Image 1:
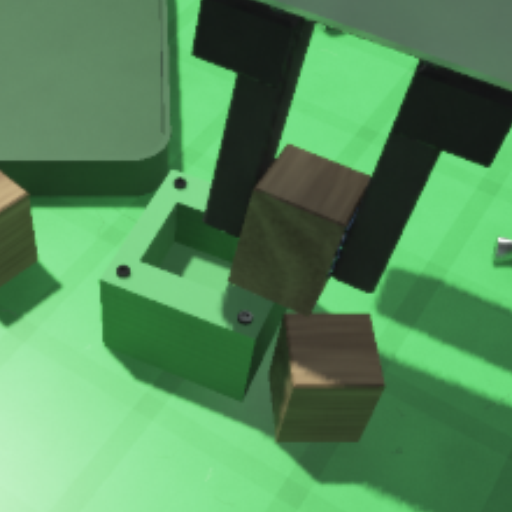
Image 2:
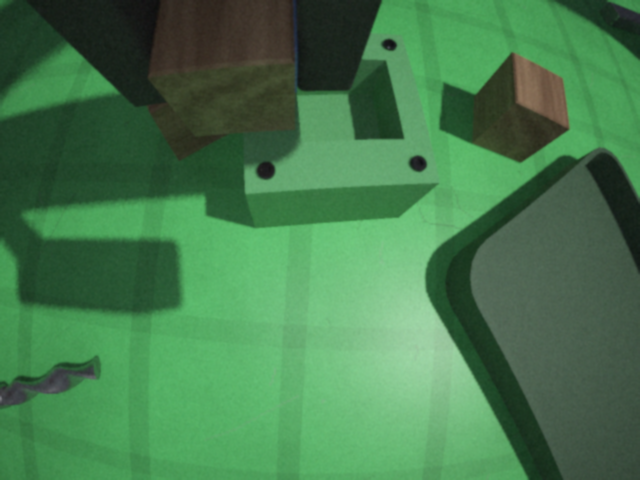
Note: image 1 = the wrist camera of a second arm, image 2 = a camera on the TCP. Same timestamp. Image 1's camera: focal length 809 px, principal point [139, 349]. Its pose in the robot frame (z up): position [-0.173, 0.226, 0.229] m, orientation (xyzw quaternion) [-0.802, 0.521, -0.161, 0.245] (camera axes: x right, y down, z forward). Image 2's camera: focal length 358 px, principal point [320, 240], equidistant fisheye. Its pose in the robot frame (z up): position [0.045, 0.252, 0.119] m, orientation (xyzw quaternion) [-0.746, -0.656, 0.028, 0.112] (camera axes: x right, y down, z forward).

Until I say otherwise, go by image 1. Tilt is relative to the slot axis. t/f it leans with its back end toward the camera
false
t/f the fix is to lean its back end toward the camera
true
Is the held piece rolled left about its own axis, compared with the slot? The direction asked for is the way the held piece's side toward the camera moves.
Yes
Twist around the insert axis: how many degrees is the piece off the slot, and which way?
2°, clockwise
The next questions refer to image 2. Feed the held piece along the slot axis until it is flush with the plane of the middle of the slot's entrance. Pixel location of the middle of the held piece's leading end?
[245, 94]
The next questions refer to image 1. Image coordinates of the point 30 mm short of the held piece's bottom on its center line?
[310, 196]
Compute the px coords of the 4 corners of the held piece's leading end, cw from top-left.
[260, 237], [333, 268], [306, 316], [229, 282]
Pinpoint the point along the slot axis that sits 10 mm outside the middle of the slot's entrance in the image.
[201, 223]
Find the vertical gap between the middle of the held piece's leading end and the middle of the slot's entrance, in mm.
2.7 mm
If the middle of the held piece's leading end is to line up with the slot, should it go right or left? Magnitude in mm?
Left, 26.7 mm
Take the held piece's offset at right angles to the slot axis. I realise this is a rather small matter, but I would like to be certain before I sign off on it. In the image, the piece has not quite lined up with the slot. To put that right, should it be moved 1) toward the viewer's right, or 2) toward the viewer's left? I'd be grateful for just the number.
2
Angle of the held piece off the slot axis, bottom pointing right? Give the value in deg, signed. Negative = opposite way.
-5
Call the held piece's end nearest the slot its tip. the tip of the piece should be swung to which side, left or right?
right
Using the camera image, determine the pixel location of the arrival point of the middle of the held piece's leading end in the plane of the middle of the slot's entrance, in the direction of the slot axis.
[281, 280]
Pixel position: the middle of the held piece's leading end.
[282, 275]
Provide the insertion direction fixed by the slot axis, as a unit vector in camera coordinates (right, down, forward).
[0.00, 0.56, 0.83]
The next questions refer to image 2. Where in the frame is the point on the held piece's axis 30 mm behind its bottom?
[226, 23]
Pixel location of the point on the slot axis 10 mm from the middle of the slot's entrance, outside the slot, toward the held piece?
[354, 75]
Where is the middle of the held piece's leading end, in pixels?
[244, 88]
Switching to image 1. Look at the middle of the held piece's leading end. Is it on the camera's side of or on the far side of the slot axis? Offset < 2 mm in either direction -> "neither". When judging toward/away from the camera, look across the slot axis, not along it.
Camera's side
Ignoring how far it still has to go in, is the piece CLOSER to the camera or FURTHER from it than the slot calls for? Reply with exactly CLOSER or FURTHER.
CLOSER
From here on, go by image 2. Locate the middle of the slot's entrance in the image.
[347, 96]
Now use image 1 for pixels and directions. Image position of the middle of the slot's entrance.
[199, 245]
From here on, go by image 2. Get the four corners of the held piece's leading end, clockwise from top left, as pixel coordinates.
[203, 55], [289, 48], [292, 128], [198, 134]
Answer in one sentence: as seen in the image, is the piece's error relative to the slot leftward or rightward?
Its error is leftward.
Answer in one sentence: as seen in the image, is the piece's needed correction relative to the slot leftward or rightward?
Its needed correction is rightward.
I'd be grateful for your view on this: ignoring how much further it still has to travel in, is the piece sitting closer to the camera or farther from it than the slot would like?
closer
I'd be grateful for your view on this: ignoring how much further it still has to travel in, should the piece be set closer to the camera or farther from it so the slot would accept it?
farther
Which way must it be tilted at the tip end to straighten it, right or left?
left
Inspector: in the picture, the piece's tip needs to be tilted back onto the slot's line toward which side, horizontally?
Left
